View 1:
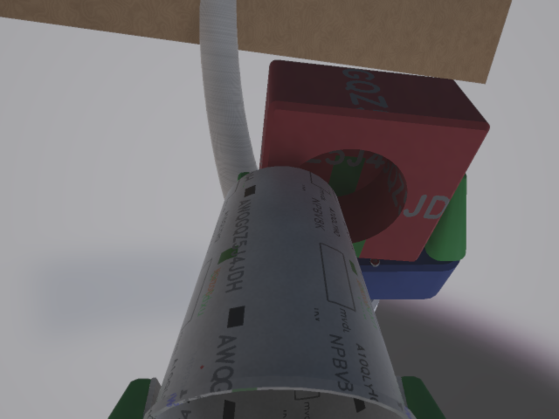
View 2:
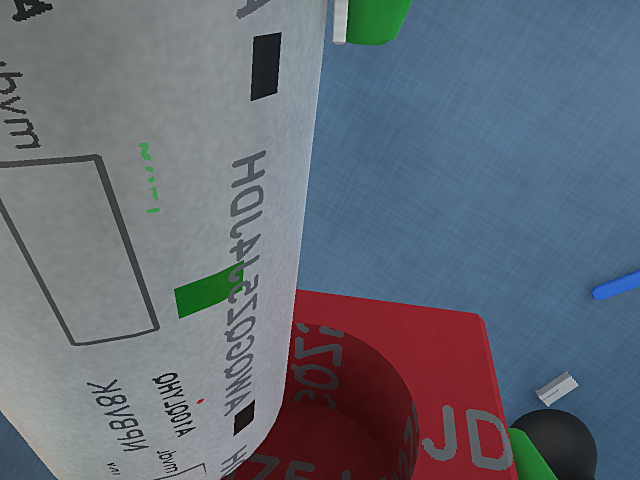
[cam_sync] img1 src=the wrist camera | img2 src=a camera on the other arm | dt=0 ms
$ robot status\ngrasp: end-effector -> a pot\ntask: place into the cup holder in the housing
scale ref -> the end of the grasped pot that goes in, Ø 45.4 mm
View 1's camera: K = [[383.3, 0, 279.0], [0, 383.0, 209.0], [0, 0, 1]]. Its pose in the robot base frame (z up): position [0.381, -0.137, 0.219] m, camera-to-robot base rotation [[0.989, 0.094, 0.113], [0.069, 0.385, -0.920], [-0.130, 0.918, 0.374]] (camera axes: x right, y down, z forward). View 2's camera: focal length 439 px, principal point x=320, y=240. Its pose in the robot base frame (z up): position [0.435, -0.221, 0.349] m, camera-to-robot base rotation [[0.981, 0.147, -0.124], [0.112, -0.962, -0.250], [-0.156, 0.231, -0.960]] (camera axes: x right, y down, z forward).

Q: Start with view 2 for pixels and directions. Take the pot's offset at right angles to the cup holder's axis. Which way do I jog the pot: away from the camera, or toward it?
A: toward
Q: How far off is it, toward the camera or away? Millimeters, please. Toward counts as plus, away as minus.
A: -7 mm
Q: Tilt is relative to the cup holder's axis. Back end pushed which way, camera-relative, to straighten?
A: Toward the camera.
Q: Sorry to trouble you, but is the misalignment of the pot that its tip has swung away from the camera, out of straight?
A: No
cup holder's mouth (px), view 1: x=342, y=202
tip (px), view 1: x=281, y=214
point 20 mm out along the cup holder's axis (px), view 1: x=349, y=238
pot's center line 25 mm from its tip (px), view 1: x=280, y=262
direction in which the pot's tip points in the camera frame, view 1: [0.01, -0.65, 0.76]
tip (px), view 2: x=170, y=386
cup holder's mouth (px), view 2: x=294, y=412
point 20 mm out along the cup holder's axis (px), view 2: x=295, y=346
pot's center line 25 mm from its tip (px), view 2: x=146, y=288
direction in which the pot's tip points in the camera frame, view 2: [-0.02, 0.84, 0.54]
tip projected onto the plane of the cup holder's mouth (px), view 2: x=175, y=406
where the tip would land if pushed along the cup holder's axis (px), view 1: x=281, y=203
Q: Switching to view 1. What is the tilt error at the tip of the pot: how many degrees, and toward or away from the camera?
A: 2° away from the camera
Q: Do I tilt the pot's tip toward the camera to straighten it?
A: Yes.
